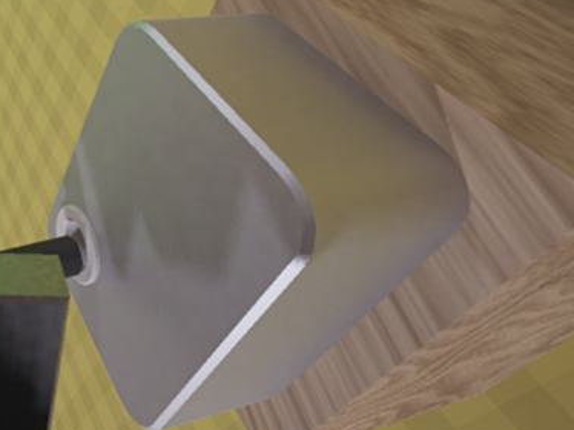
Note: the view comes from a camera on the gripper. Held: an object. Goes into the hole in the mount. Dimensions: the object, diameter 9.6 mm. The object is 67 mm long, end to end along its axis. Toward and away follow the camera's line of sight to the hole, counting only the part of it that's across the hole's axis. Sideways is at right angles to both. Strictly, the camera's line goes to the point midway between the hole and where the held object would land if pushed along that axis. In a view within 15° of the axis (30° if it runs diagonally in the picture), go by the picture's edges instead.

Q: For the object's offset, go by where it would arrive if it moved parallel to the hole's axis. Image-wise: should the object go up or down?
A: Up
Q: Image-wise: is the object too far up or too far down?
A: Too far down
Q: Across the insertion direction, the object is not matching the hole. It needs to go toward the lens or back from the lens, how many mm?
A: Back from the lens, 3 mm.
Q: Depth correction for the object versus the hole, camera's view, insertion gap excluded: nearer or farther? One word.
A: farther
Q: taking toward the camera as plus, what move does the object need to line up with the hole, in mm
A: -3 mm
